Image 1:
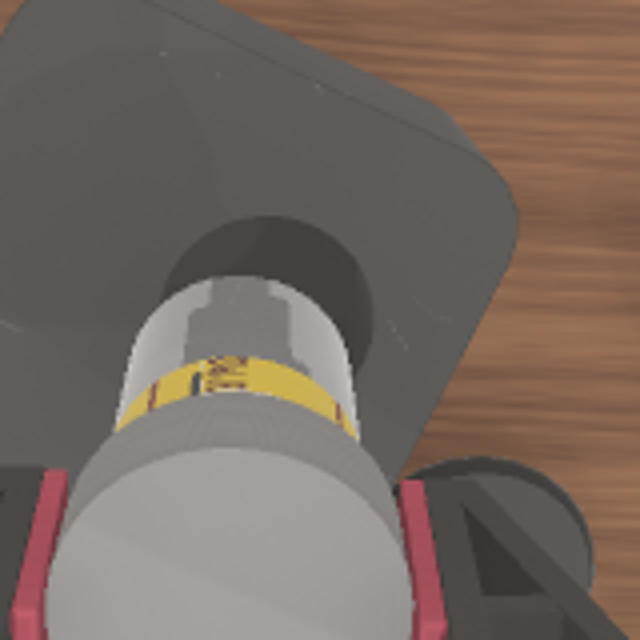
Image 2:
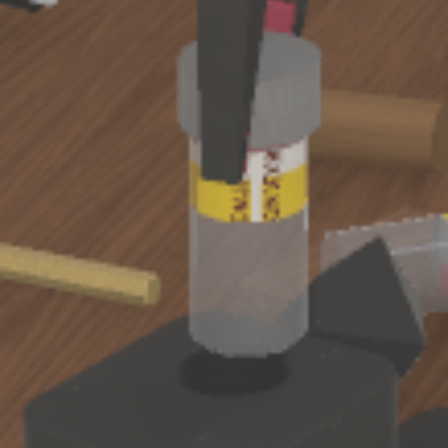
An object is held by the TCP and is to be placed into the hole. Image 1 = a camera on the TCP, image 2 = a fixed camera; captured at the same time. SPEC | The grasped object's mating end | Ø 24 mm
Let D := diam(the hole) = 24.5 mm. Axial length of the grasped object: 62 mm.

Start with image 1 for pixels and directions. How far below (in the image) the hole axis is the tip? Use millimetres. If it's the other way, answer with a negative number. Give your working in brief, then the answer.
Tip at (239, 377), hole at (266, 320)
Gap along the axis ≈ 10.4 mm
Pushed straight in, it lands at (238, 353)
Its miss has a component of 33.3 px toward the bottom of the picture
Scale that way ≈ 8.36 px/mm
Offset = 33.3 / 8.36 = 4.0 mm
Answer: 4.0
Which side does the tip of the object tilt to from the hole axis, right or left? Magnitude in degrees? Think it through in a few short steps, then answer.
Tip at (239, 377)
50 mm back along its center line: (231, 556)
If it were straight, that would be at (246, 536)
The difference has a component of 15.3 px left
At about 11.95 px/mm, that's 15.3 / 11.95 = 1.3 mm
Its back end leans asin(1.3 / 50) = 1° that way, so its tip points right
Answer: 1° right
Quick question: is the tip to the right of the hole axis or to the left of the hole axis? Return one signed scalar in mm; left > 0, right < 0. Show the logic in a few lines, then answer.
Tip at (239, 377), hole at (266, 320)
Gap along the axis ≈ 10.4 mm
Pushed straight in, it lands at (238, 353)
Its miss has a component of 28.4 px left
Scale that way ≈ 8.82 px/mm
Offset = 28.4 / 8.82 = 3.2 mm
Answer: 3.2
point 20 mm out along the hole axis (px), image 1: (271, 366)
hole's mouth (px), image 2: (234, 369)
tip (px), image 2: (248, 332)
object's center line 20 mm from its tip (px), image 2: (249, 244)
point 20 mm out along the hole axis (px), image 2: (232, 282)
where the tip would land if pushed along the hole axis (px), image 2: (249, 377)
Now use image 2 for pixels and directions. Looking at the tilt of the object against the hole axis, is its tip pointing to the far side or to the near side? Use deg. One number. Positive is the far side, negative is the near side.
2
